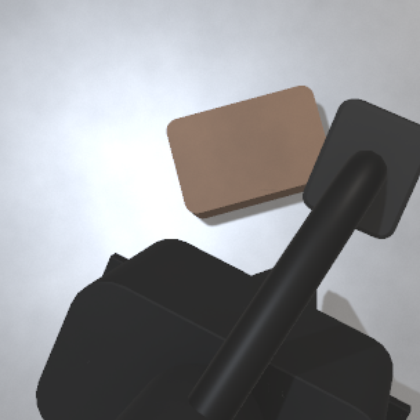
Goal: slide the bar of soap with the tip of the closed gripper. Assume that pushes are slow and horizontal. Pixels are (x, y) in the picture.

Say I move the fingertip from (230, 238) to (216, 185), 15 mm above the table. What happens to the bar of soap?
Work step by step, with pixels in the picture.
In the picture, it goes mostly up.
The center of mass is at (251, 153).
The push's line passes left of the center of mass.
Pushing up, left of the center of mass, turns it clockwise.
Answer: It slides, and turns clockwise by about 15° (seen from above).
